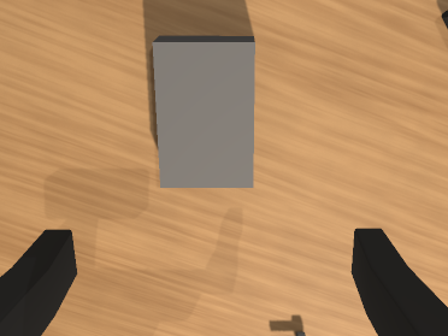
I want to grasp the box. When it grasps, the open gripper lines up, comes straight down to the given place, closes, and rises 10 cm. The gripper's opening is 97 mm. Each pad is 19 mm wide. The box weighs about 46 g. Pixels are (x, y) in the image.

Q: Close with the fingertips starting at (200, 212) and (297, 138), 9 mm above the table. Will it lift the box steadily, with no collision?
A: No
